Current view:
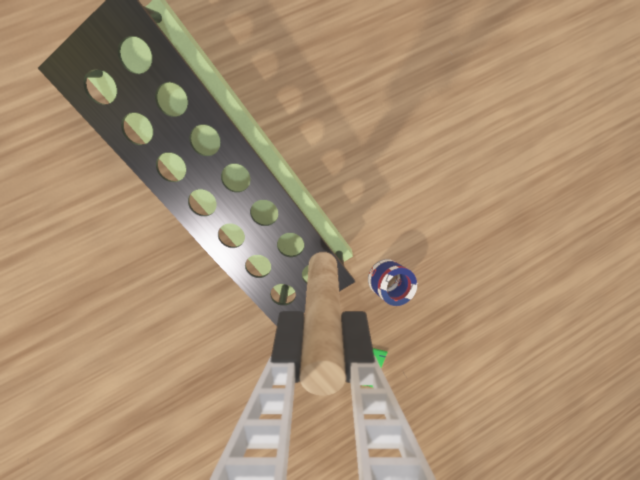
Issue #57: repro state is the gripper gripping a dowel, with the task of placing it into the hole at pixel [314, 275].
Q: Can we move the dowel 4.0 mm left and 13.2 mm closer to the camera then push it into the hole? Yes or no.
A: No. That move goes the wrong way. Move the dowel 4.0 mm left and 13.2 mm farther from the camera. Then guide it straight in.
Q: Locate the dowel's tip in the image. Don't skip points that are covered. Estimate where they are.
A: [322, 264]
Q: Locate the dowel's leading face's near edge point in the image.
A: [323, 252]
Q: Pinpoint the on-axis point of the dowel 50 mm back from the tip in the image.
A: [322, 329]
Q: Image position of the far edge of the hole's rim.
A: [314, 286]
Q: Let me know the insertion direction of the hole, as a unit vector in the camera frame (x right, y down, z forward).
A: [0.00, -0.39, 0.92]
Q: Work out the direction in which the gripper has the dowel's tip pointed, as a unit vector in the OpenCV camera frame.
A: [0.00, -0.39, 0.92]
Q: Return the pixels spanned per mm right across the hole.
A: 1.9
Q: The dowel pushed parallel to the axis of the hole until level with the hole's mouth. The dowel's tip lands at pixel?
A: [322, 253]
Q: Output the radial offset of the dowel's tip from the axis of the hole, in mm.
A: 13.8 mm
